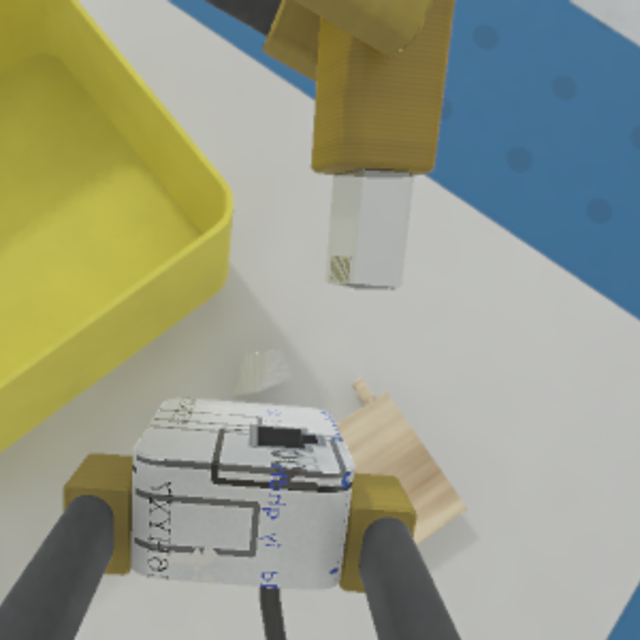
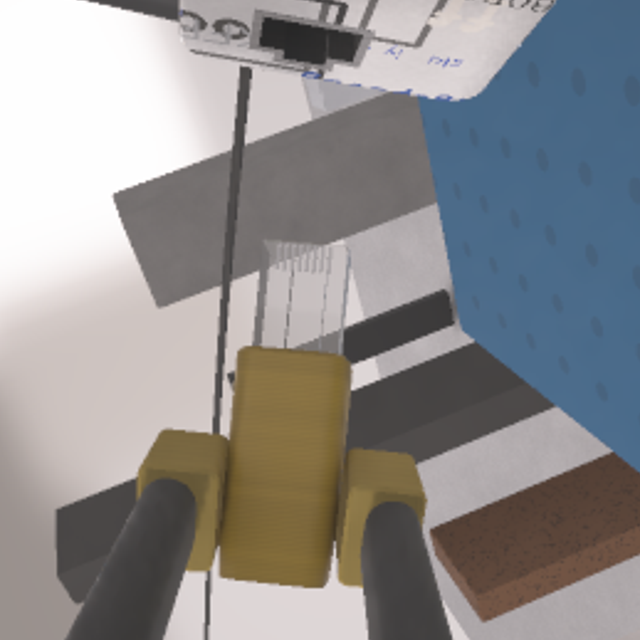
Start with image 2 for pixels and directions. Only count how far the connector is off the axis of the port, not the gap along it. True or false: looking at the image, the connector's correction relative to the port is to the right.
False
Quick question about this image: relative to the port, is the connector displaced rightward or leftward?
It's displaced rightward.
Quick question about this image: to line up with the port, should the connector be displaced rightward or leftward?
It should be displaced leftward.
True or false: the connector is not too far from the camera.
False
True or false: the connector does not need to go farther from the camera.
True
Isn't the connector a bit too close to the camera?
No
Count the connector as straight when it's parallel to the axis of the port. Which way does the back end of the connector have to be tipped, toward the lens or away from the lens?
Away from the lens
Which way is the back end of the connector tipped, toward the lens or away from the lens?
Toward the lens
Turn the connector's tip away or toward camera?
toward
